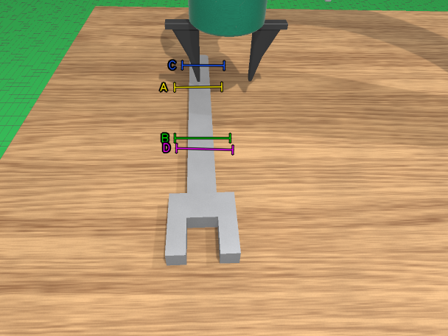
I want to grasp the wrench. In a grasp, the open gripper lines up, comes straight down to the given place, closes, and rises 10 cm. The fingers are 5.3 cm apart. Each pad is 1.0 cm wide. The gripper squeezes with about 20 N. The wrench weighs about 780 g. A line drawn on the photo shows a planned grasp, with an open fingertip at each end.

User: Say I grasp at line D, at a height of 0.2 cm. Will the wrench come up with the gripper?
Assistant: Yes.
